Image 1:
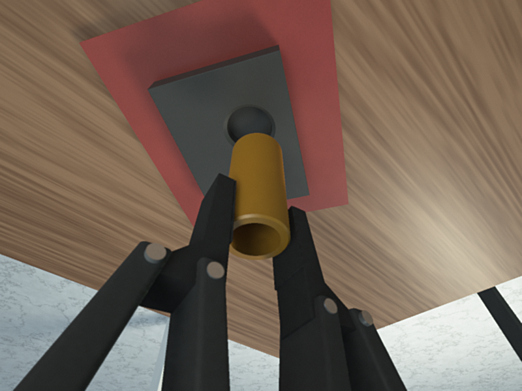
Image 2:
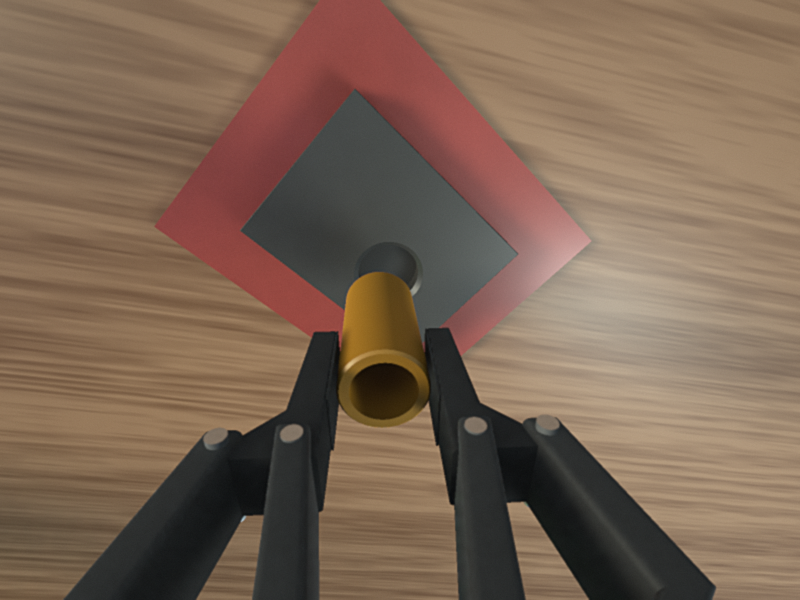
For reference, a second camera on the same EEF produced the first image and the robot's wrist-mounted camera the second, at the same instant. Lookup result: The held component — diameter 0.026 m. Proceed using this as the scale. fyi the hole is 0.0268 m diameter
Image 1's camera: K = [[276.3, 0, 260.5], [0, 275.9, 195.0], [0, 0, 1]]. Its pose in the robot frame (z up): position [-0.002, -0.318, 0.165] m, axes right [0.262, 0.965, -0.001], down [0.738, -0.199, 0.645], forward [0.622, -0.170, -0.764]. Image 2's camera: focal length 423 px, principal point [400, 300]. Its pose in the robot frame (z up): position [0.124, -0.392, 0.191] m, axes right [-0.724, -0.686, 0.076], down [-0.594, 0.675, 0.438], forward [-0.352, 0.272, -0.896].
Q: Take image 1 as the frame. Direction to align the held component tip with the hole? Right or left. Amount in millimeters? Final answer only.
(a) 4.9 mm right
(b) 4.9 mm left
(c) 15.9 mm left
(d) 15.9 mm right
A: b
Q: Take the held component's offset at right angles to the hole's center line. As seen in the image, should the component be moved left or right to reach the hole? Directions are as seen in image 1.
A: Left
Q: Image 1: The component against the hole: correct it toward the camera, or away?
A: toward the camera
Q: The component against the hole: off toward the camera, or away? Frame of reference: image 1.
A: away
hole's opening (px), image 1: [249, 129]
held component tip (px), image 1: [257, 155]
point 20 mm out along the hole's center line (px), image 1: [248, 147]
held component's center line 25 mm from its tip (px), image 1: [256, 185]
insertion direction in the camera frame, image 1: [0.00, -0.65, 0.76]
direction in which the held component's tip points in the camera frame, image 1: [0.00, -0.66, 0.75]
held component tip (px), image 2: [379, 302]
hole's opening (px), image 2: [388, 274]
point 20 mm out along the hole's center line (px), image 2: [391, 294]
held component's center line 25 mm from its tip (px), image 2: [381, 334]
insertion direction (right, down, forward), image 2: [-0.08, -0.44, 0.90]
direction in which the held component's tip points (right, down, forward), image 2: [-0.07, -0.42, 0.90]
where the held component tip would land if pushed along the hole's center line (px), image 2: [377, 277]
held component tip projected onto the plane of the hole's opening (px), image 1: [257, 132]
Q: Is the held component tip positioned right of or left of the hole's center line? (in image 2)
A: left
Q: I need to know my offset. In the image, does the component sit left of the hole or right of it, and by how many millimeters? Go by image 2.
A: Left of it, 5.0 mm
